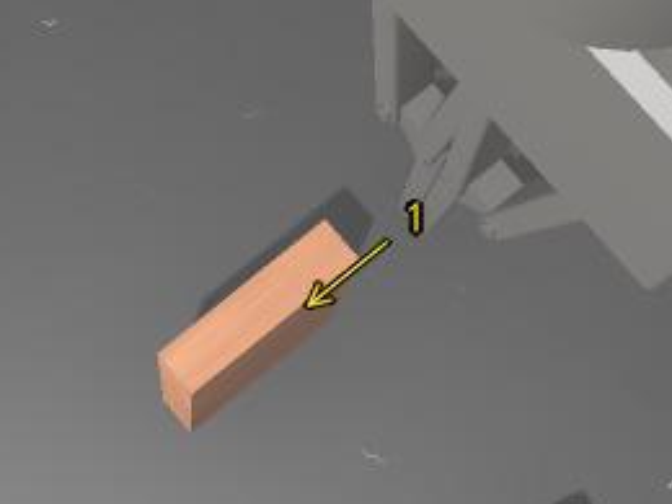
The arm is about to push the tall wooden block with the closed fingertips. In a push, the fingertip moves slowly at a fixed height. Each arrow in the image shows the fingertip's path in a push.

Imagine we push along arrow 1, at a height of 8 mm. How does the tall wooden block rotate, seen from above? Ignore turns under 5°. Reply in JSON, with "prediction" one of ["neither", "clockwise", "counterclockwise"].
{"prediction": "neither"}
